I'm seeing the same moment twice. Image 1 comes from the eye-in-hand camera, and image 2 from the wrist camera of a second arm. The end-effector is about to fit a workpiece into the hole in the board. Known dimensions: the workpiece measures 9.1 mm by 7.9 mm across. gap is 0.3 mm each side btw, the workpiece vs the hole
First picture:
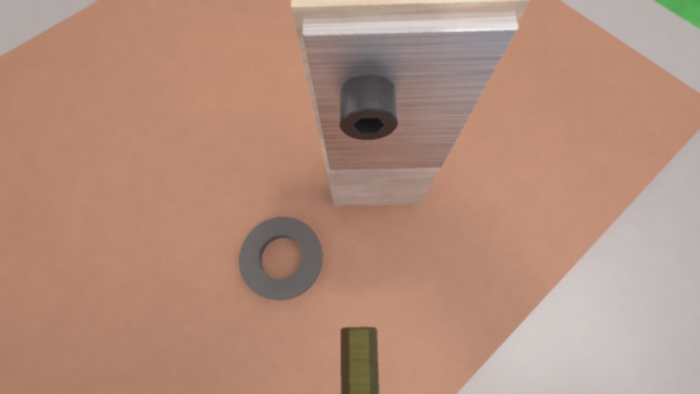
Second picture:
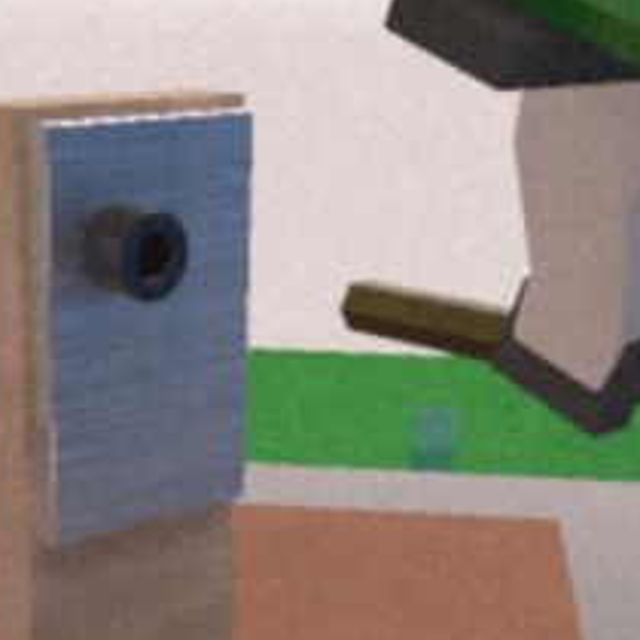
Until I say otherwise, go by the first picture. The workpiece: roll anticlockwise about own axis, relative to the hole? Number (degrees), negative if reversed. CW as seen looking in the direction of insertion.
0
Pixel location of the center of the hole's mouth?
(368, 126)
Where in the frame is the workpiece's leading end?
(358, 327)
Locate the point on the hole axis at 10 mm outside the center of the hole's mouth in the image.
(369, 155)
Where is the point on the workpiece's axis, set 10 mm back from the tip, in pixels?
(359, 371)
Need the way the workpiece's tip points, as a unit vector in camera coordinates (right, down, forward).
[-0.01, -0.94, 0.33]
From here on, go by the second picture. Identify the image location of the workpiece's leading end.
(355, 304)
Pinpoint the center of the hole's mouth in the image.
(155, 256)
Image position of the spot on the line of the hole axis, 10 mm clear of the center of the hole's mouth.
(189, 263)
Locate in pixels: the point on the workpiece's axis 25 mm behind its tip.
(471, 329)
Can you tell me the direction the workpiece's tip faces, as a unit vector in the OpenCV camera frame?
[-0.64, -0.32, 0.70]
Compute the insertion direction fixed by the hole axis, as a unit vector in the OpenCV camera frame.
[-0.64, -0.31, 0.70]
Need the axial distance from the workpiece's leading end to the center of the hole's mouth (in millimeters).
57.4 mm
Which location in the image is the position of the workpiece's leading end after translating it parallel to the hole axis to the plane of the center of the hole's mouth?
(138, 260)
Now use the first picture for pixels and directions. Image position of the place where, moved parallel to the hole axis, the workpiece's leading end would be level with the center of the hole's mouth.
(355, 126)
